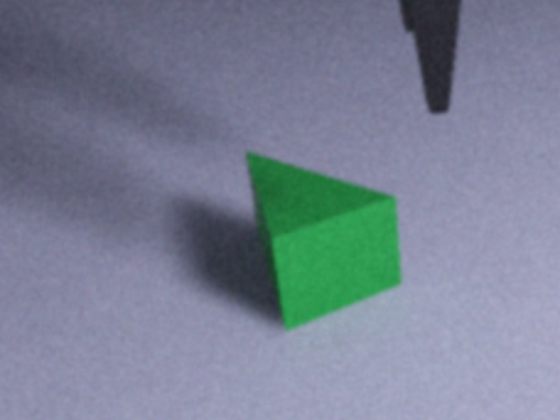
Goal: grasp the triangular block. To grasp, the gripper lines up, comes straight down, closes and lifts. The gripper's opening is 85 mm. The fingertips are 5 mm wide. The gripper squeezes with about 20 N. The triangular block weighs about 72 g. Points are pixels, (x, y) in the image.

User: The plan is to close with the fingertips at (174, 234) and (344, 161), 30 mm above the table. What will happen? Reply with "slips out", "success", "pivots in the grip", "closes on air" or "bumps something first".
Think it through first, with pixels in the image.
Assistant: Way in: clear.
The fingers overlap it by 9 mm from their tips.
Width at the pads: 19 mm
Once gripped, the pads press on it about 20° from head-on.
Weight: about 72 g
Center of mass: (308, 236), 25 mm horizontally from the middle of where it's gripped
The pads can hold that.
Answer: success
